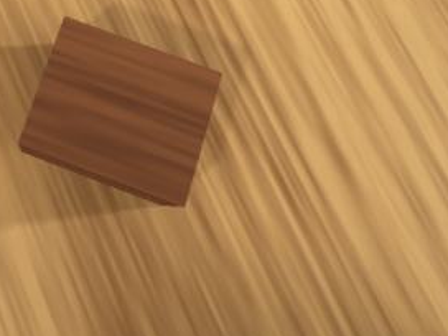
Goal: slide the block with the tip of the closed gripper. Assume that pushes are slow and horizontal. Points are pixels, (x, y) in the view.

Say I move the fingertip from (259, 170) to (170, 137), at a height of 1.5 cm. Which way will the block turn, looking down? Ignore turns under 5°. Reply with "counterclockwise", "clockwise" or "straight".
straight
